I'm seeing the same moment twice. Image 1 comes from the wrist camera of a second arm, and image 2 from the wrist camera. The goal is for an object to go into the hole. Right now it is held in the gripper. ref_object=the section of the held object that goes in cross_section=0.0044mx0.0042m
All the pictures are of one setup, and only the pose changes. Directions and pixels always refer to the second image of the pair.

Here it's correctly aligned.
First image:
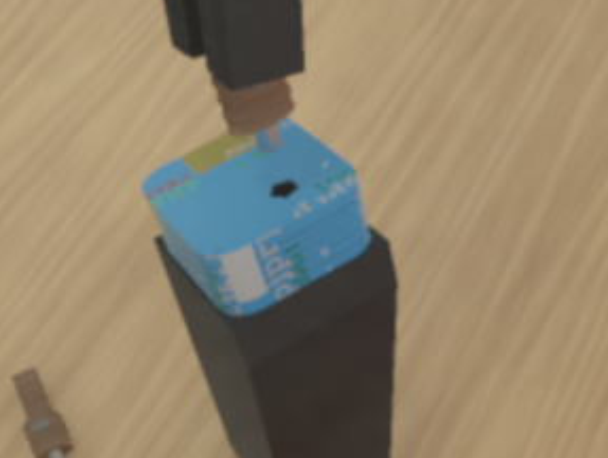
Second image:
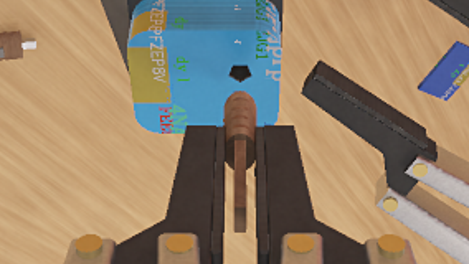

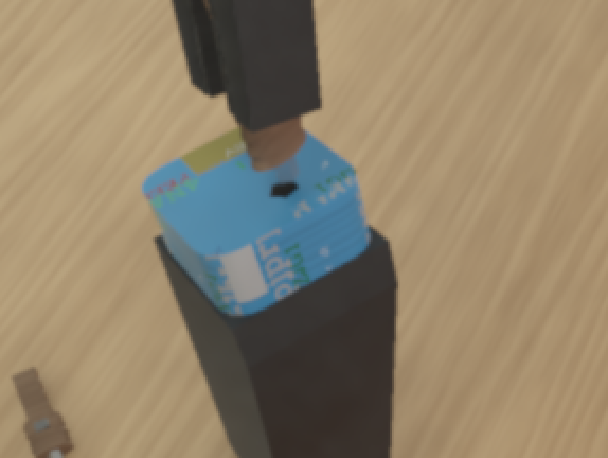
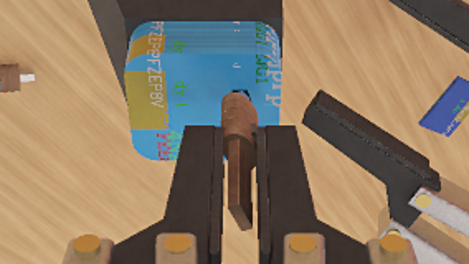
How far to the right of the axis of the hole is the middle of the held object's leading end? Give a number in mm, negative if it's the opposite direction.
0.1
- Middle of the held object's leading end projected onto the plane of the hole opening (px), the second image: [239, 93]
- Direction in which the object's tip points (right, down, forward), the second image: [0.00, -0.67, 0.74]

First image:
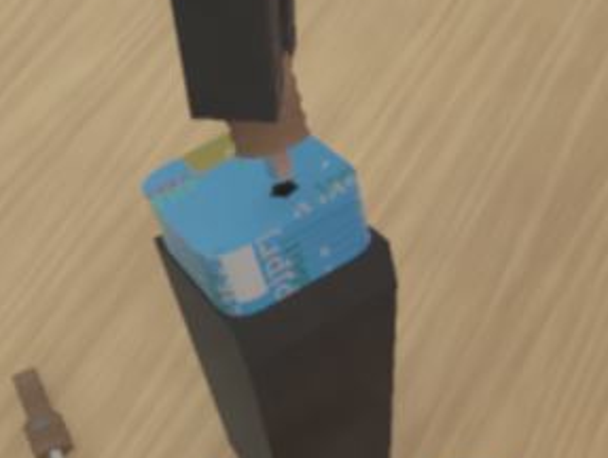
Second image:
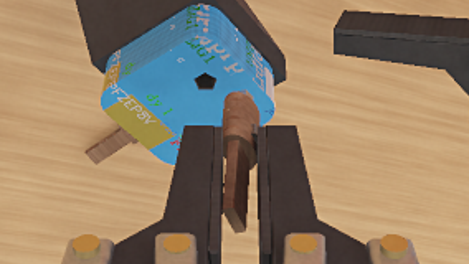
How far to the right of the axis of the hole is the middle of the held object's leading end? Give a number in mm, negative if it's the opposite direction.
9.0
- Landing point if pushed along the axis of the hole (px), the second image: [243, 71]
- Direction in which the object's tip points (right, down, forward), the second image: [0.05, -0.70, 0.71]

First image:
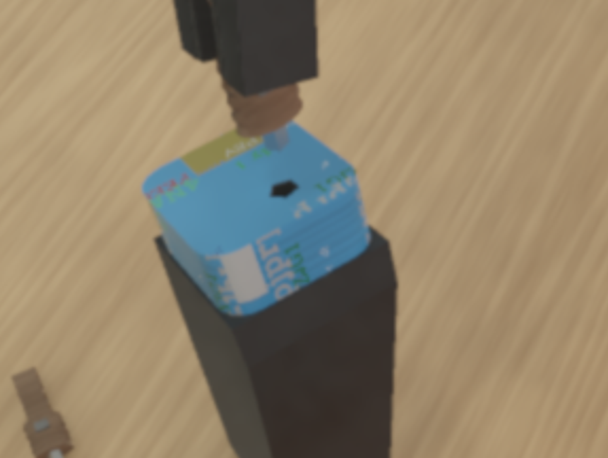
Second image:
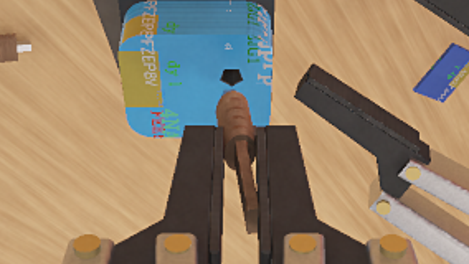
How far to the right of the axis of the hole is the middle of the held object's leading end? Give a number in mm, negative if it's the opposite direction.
-0.5
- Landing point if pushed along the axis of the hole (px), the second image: [229, 72]
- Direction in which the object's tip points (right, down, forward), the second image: [-0.14, -0.71, 0.69]

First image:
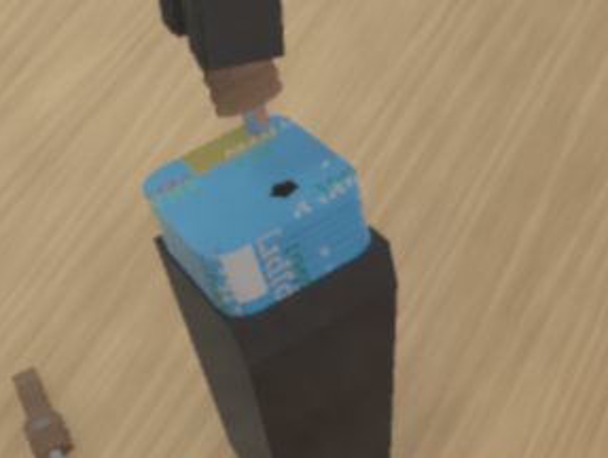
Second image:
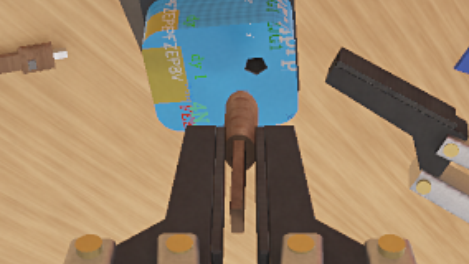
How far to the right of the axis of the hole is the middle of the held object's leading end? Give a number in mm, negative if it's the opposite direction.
-3.2
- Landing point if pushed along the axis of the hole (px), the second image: [242, 66]
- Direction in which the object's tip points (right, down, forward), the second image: [0.03, -0.71, 0.70]
